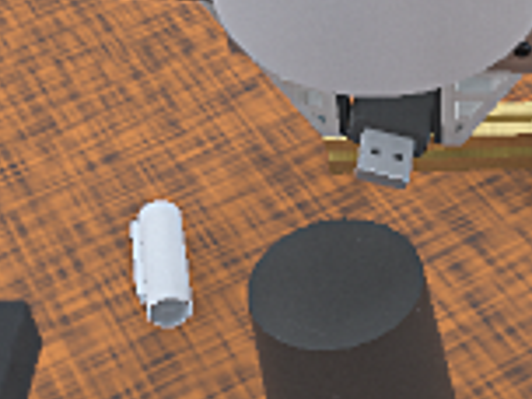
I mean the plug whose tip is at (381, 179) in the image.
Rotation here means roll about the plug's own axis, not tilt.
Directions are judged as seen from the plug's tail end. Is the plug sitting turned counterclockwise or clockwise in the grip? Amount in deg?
Counterclockwise, 16°
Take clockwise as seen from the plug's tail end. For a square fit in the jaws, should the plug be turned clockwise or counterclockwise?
Clockwise
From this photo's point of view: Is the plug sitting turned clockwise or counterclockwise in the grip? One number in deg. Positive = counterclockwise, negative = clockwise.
-16
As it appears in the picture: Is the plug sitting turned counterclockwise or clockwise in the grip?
Clockwise
